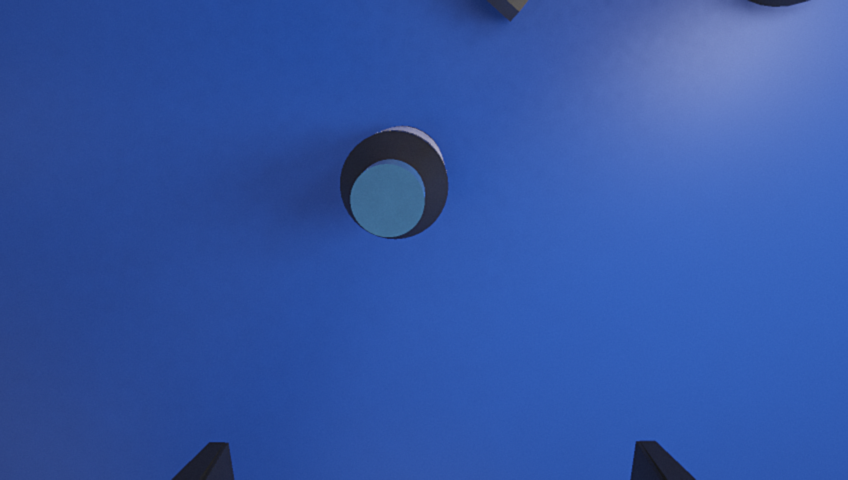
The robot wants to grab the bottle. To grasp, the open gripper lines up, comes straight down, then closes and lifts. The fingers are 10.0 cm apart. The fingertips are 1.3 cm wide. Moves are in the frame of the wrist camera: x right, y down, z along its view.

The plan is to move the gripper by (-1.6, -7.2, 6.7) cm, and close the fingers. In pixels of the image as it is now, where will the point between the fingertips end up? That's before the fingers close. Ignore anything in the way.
(387, 198)

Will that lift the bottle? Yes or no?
Yes

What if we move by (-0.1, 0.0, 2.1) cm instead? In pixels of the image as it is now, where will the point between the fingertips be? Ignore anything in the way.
(427, 427)
